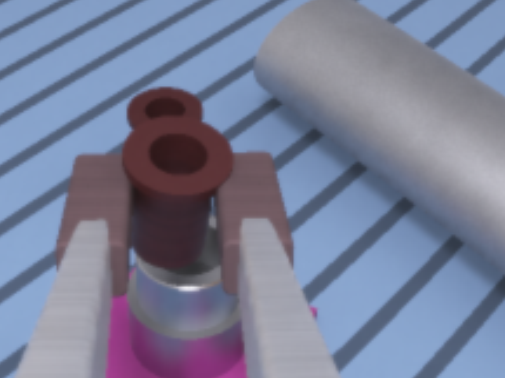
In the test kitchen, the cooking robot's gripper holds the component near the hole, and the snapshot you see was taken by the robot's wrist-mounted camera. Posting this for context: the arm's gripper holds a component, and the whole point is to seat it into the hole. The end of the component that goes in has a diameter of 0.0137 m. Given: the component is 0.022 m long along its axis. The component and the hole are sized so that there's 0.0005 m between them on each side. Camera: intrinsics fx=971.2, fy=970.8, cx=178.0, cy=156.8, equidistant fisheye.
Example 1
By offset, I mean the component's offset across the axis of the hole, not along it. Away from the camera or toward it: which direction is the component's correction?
Away from the camera.
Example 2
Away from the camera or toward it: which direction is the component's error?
Toward the camera.
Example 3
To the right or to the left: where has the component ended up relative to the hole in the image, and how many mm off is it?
To the left, 4.0 mm
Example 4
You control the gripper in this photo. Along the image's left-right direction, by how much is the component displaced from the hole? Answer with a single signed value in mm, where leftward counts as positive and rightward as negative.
+4.0 mm
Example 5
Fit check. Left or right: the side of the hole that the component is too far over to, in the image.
Left
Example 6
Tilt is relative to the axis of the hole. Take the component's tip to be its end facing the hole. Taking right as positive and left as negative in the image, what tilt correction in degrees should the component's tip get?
5°
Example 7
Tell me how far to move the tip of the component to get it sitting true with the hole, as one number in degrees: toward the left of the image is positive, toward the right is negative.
-5°
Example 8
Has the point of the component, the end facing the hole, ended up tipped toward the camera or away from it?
Away from it
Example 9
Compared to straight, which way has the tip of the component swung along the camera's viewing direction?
Away from the camera
